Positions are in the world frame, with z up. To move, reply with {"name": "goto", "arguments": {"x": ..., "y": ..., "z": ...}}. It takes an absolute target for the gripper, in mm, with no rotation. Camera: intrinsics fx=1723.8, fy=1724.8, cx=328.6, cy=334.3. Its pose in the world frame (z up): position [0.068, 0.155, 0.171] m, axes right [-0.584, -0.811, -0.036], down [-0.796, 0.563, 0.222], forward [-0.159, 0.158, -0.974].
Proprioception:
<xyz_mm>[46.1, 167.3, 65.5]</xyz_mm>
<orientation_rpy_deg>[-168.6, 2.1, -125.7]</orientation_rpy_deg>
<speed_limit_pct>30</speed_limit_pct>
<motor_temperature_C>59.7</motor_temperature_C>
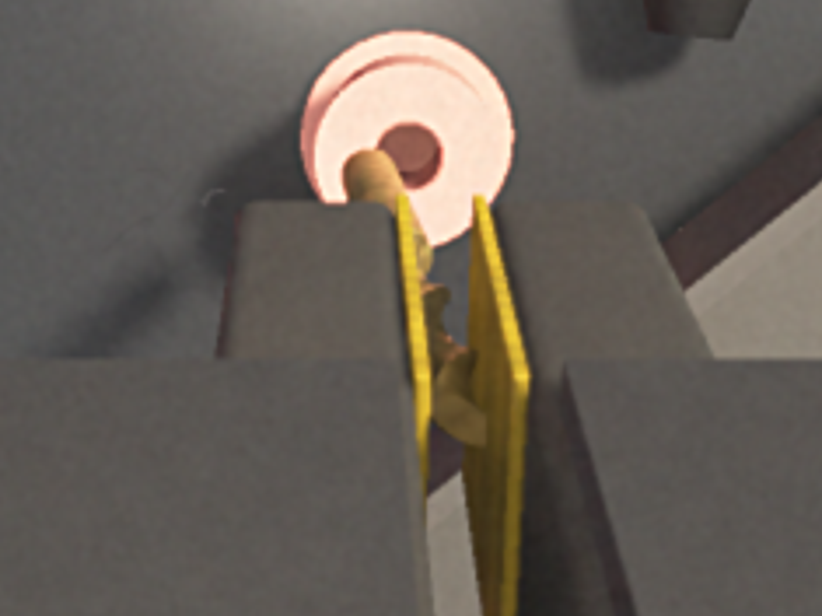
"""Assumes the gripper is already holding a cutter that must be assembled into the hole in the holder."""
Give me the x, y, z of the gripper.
[46.1, 167.3, 65.5]
